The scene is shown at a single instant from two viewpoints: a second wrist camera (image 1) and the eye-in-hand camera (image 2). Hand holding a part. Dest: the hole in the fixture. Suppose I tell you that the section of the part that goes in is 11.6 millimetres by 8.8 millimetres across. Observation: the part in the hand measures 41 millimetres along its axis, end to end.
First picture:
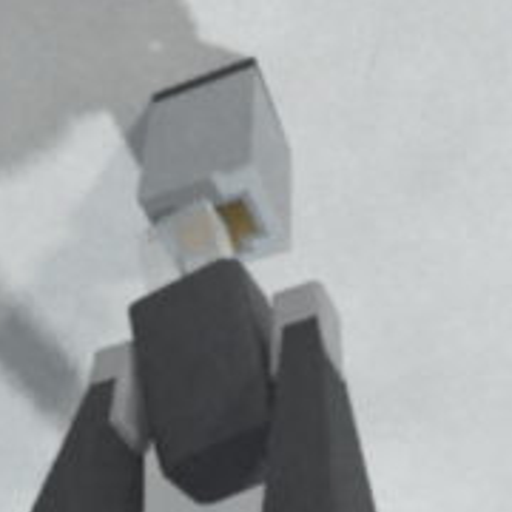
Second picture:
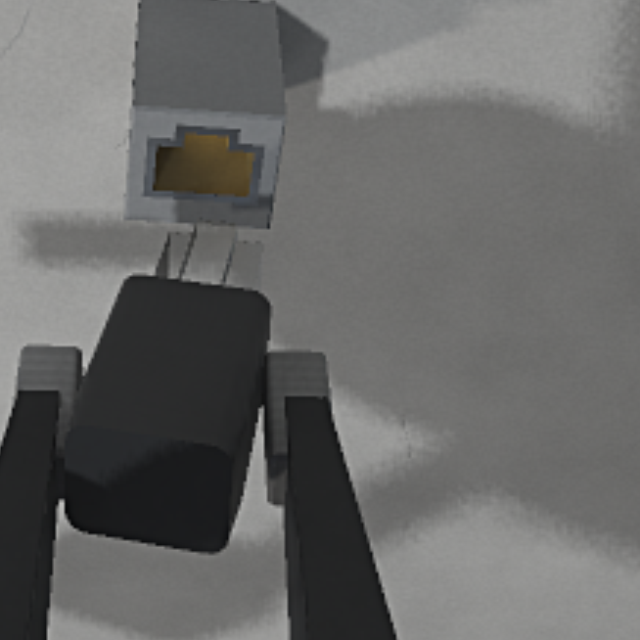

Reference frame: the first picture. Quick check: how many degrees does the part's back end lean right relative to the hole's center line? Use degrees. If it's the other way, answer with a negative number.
14.4

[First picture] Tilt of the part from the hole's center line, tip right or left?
left

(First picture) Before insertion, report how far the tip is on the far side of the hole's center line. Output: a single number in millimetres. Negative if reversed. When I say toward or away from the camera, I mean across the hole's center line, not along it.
-5.4

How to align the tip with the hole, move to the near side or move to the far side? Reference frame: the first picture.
far side

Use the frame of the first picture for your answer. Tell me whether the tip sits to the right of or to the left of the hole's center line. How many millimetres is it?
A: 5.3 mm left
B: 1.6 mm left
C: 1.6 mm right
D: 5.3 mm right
A

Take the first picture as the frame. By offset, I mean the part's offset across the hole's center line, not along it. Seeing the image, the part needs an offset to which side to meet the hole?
The right

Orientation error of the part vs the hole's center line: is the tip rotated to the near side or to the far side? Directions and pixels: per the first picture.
near side

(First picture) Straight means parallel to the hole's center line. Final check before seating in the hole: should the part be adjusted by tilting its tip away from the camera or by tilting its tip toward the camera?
It should be adjusted by tilting its tip 3.8° away from the camera.
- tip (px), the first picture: (179, 227)
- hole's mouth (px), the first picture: (215, 226)
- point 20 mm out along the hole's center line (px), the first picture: (208, 316)
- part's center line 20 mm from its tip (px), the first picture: (205, 332)
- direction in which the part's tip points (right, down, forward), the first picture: [-0.16, -0.80, 0.57]
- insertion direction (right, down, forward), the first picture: [0.08, -0.76, 0.64]
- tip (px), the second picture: (215, 259)
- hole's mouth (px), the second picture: (203, 171)
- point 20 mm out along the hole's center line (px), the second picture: (204, 285)
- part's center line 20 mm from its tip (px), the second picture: (186, 357)
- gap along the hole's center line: 7.8 mm
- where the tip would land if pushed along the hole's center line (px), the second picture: (215, 217)
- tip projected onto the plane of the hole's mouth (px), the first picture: (183, 194)

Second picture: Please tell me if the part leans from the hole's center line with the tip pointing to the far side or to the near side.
far side

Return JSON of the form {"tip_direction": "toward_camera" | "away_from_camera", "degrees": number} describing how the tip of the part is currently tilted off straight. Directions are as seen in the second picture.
{"tip_direction": "away_from_camera", "degrees": 11.2}

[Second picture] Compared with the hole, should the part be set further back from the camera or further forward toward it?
Further forward
